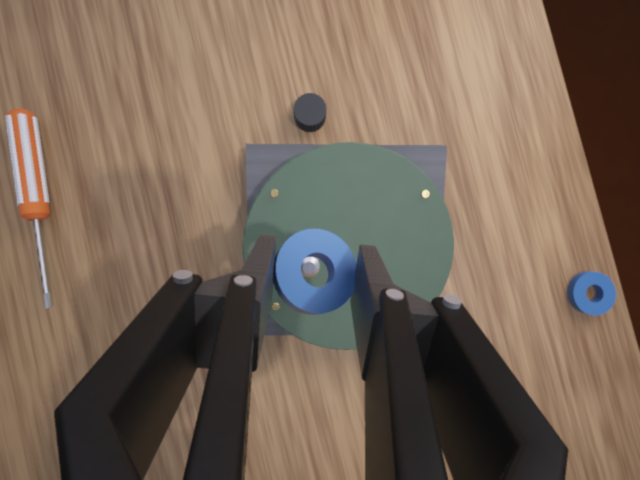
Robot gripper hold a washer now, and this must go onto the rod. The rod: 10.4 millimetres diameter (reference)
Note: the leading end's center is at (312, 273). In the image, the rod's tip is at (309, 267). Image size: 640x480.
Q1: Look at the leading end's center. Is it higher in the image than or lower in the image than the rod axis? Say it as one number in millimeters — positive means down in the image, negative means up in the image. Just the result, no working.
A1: -10.5
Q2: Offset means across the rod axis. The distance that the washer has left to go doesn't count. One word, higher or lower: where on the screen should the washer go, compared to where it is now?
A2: lower
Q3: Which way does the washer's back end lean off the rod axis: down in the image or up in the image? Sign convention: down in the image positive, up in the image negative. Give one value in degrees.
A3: -25
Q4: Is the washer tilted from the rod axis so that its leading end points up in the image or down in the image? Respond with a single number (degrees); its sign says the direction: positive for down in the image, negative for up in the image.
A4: 25
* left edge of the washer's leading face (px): (271, 271)
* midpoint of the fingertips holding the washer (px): (314, 270)
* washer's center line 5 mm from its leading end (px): (316, 270)
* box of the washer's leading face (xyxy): [271, 234, 349, 314]
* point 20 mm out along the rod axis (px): (309, 279)
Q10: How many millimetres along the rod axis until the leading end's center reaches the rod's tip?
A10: Can't tell exactly from nearly end-on: probably 33 to 53 mm. A look from the side would help.
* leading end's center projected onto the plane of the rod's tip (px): (311, 246)
